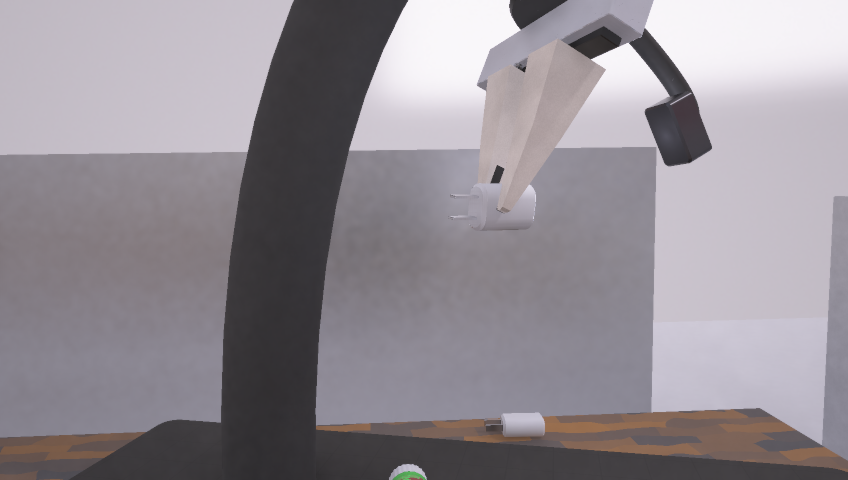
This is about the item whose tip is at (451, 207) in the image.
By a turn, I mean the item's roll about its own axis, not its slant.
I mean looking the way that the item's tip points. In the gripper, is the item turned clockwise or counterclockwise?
Counterclockwise
